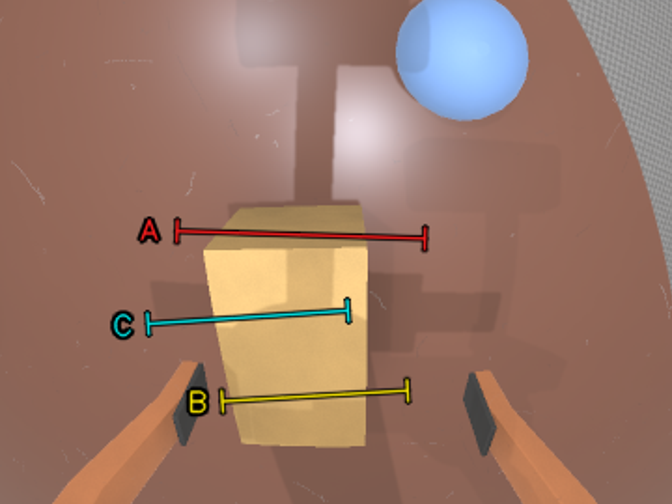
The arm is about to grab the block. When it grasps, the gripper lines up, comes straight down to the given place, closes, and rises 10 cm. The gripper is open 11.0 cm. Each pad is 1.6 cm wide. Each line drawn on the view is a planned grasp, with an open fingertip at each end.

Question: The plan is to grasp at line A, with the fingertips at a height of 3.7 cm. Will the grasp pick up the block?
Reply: Yes
